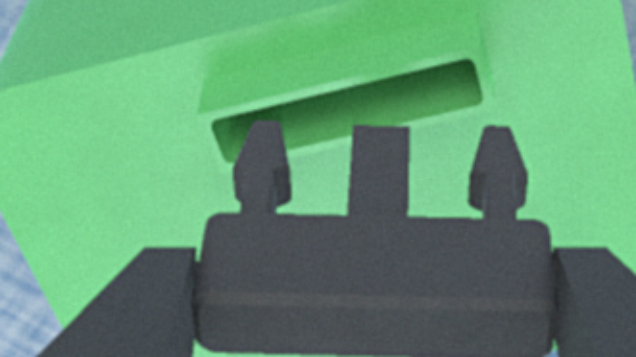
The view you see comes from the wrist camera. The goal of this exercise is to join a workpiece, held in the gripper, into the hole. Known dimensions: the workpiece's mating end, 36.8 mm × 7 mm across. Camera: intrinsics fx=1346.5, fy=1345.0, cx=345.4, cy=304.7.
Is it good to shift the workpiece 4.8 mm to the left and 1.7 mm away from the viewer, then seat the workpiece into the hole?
No. Tilt the workpiece's tail end 7° toward the viewer, pivoting on its leading end. Roll it 16° anticlockwise, as seen from its tail end. Then make that move, and push it straight in.
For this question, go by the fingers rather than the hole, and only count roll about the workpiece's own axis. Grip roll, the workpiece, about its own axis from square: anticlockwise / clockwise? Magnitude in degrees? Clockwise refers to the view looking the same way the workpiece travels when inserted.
Anticlockwise, 1°
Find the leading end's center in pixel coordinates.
[381, 144]
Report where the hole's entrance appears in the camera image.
[345, 112]
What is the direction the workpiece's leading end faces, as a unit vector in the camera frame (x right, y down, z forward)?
[0.05, -0.71, 0.71]
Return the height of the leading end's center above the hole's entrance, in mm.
11.0 mm
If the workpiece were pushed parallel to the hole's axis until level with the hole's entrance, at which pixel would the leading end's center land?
[381, 102]
